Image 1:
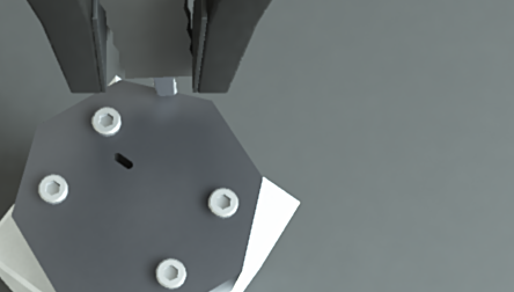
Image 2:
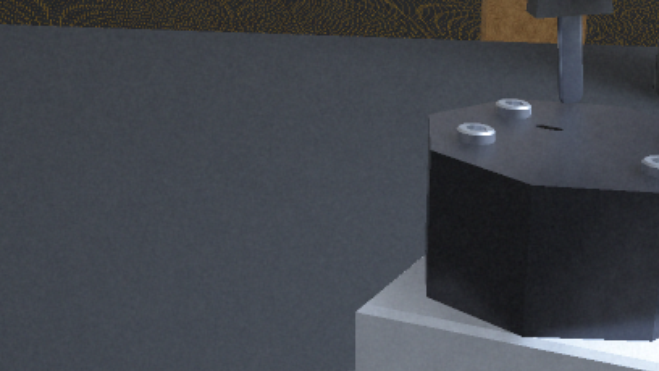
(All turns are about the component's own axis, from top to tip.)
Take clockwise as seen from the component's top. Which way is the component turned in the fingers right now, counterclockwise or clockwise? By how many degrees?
0°
